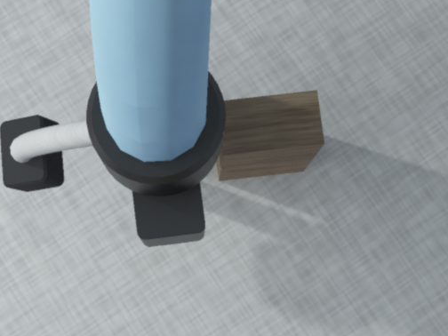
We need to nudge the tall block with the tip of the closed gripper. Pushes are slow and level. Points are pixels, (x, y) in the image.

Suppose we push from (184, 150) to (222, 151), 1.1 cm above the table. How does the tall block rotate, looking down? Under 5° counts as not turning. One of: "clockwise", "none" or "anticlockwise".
none
